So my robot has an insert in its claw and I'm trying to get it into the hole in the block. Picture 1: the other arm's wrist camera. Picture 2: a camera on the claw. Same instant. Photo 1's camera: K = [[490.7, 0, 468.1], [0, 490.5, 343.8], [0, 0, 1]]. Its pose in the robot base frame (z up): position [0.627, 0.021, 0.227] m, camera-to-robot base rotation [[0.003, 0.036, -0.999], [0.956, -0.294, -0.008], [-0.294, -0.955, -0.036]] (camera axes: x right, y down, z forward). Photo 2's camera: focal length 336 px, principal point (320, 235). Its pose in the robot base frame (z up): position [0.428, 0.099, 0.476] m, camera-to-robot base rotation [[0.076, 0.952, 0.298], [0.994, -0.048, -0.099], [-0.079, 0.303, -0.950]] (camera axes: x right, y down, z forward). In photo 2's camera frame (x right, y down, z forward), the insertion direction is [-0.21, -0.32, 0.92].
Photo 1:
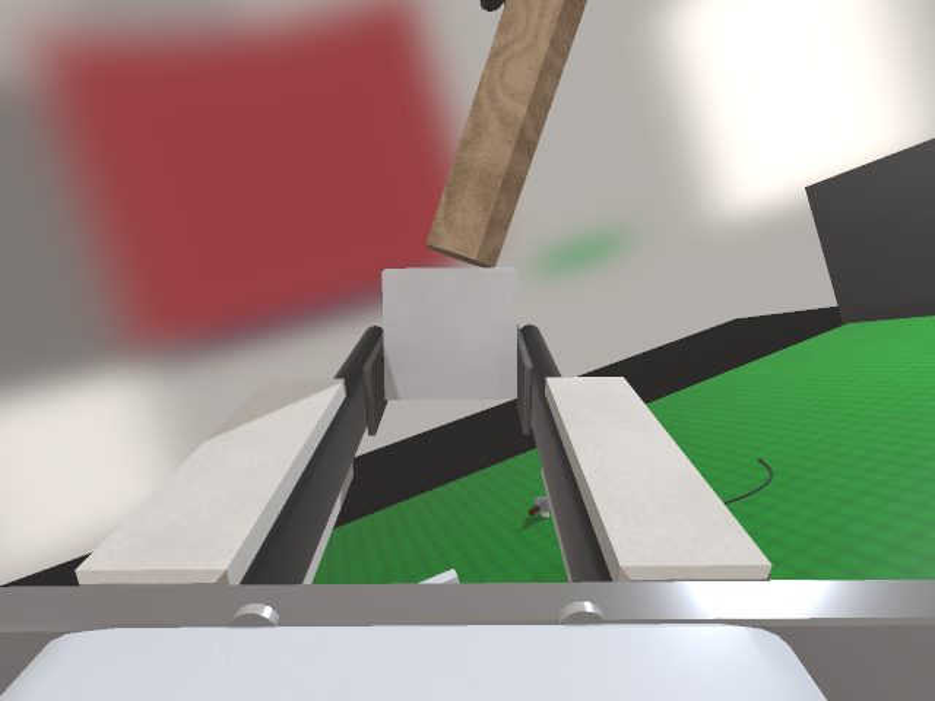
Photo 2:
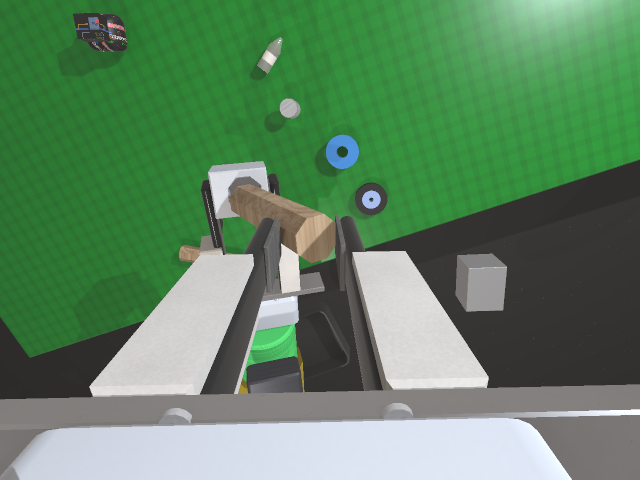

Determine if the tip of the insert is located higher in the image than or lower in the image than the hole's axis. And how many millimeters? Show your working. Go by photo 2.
Leading end at (245, 200), hole at (245, 193)
Gap along the axis ≈ 3.9 mm
Pushed straight in, it lands at (245, 199)
Its miss has a component of 6.0 px down in the image
Scale that way ≈ 1.39 px/mm
Offset = 6.0 / 1.39 = 4.3 mm
Answer: 4.3 mm lower
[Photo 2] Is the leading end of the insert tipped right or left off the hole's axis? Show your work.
Leading end at (245, 200)
50 mm back along its center line: (275, 216)
If it were straight, that would be at (246, 220)
The difference has a component of 29.4 px right
At about 1.77 px/mm, that's 29.4 / 1.77 = 16.6 mm
Its back end leans asin(16.6 / 50) = 19° that way, so its leading end points left
Answer: left
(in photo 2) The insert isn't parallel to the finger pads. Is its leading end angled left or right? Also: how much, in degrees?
31° left
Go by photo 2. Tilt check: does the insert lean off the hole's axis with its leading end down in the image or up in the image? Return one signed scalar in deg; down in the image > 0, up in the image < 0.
1
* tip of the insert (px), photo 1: (460, 257)
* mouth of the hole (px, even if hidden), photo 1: (460, 271)
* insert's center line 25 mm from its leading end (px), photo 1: (486, 180)
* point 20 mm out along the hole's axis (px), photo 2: (245, 199)
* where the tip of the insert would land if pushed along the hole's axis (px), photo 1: (460, 270)
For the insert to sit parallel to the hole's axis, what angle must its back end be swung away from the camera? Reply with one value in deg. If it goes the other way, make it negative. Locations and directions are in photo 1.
1
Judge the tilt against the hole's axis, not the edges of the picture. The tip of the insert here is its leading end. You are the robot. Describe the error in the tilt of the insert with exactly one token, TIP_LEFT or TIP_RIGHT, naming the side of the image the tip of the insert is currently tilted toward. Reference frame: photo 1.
TIP_LEFT
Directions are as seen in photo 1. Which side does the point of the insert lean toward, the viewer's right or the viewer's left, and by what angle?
The viewer's left, 19°
